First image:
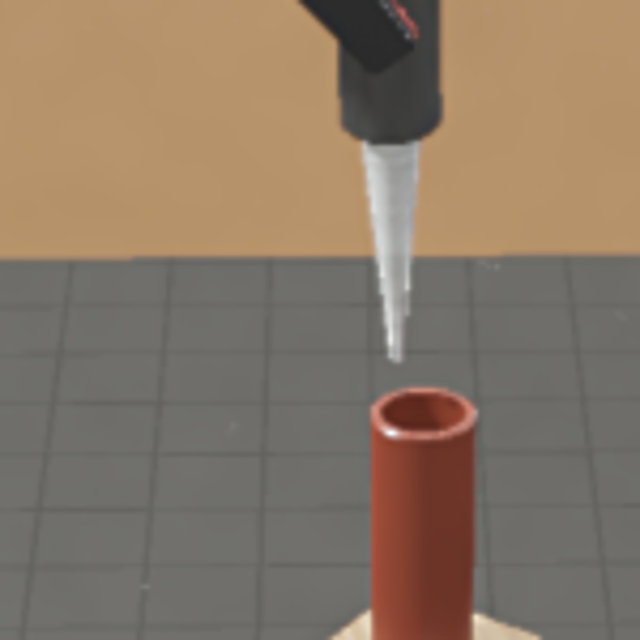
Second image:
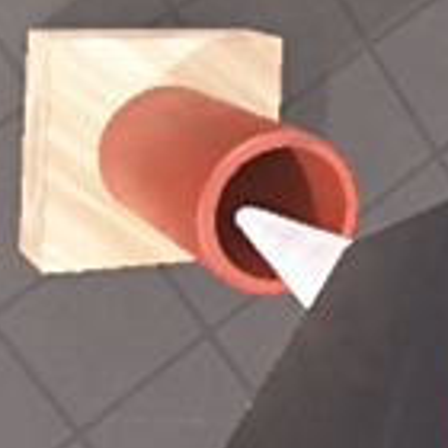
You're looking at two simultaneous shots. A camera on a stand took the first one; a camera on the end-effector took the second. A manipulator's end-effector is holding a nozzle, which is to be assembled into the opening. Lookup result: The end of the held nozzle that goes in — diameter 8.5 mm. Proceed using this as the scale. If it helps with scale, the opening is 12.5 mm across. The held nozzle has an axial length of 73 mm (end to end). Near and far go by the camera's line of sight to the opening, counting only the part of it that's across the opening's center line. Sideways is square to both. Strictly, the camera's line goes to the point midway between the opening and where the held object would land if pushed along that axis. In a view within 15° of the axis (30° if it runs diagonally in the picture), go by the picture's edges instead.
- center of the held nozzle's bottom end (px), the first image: (397, 358)
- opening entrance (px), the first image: (423, 412)
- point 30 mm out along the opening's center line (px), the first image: (424, 224)
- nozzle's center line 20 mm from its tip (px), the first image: (394, 234)
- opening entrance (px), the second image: (282, 213)
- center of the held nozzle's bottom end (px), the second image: (247, 216)
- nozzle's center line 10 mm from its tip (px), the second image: (283, 241)
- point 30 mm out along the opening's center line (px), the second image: (410, 283)
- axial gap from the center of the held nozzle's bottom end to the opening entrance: 7 mm
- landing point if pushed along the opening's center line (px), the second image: (224, 203)
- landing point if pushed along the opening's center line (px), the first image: (397, 398)

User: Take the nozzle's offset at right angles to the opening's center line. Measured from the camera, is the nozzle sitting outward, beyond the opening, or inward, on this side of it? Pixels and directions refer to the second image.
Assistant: Inward

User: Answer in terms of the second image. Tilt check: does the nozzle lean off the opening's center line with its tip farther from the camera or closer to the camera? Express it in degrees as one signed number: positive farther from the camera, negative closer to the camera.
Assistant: 0

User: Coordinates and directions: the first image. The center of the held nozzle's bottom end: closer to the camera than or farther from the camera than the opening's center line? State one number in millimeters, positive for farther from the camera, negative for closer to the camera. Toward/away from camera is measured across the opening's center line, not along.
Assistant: 4
